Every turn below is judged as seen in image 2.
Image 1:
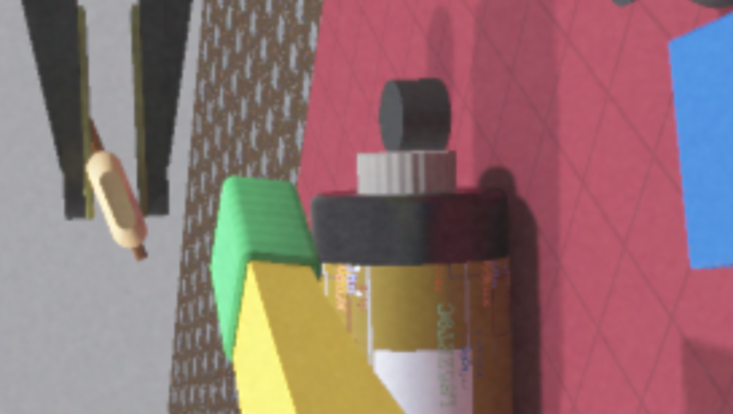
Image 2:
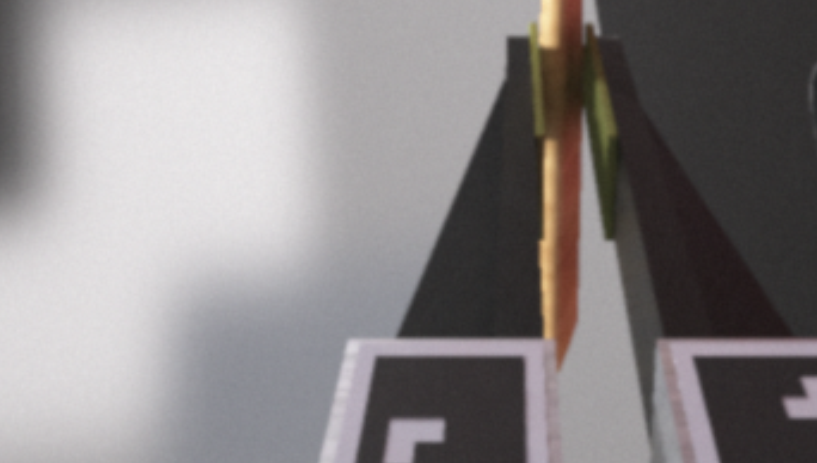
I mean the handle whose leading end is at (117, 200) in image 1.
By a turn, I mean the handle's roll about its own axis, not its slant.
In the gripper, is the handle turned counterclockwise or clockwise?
clockwise
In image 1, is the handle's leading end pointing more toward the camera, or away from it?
toward
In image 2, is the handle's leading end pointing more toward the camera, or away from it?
away
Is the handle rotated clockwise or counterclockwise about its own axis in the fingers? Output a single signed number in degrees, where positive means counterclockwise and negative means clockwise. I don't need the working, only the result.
-20
